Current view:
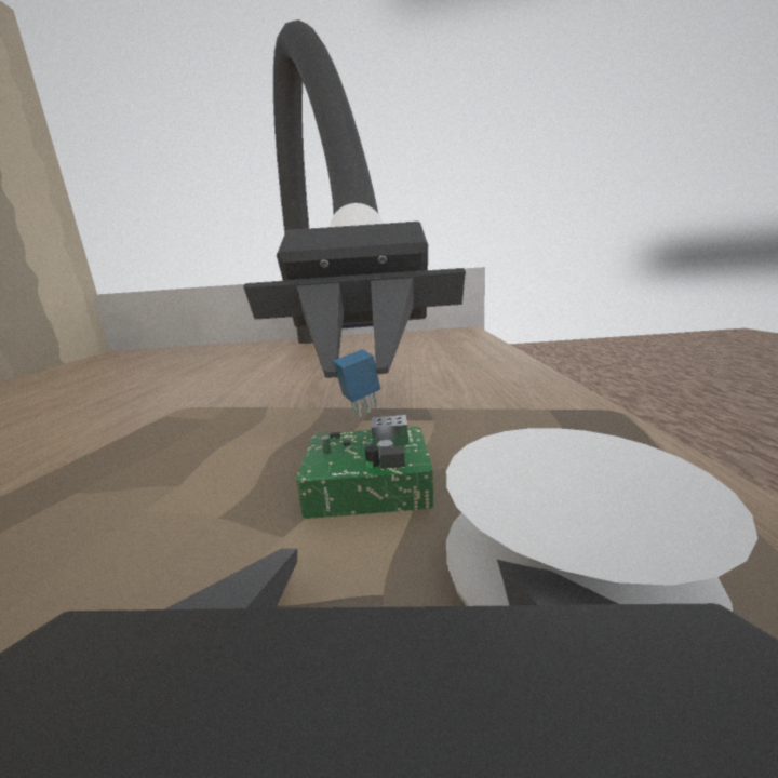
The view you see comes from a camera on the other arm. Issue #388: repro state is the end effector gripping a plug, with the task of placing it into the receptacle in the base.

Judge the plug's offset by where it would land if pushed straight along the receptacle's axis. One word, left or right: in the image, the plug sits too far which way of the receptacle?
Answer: left

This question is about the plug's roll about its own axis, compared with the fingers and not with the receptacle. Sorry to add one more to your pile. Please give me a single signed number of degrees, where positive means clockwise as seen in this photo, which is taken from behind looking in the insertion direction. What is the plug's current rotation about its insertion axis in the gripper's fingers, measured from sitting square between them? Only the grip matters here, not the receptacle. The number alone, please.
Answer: -28

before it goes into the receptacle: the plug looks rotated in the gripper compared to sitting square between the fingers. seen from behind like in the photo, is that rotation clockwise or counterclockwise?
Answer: counterclockwise

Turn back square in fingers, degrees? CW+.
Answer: +28°

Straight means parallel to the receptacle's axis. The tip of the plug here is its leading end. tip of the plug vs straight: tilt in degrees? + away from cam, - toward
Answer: +12°

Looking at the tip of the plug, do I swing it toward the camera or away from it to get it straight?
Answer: Toward

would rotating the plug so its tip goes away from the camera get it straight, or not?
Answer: no

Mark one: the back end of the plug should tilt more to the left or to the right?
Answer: right

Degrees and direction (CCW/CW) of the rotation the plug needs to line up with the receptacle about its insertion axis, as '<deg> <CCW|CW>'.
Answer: 27 CW
